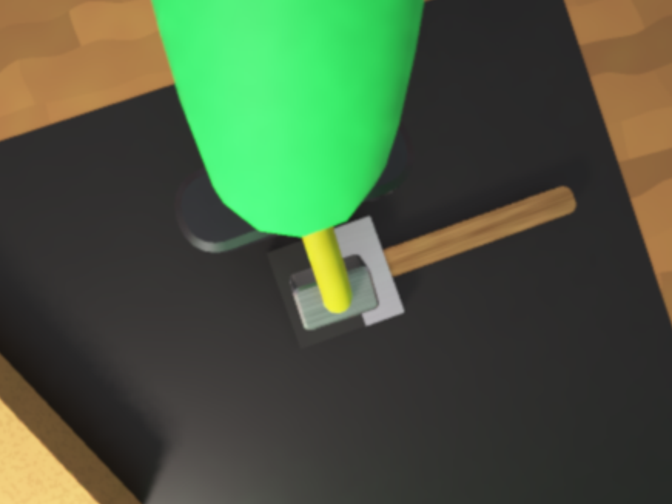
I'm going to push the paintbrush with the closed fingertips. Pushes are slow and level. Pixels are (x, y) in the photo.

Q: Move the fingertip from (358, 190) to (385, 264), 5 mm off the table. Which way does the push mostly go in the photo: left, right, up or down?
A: down

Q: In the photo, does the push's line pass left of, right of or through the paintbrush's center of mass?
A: Through it

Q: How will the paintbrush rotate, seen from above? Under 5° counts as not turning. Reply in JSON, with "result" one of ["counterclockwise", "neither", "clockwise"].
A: {"result": "neither"}
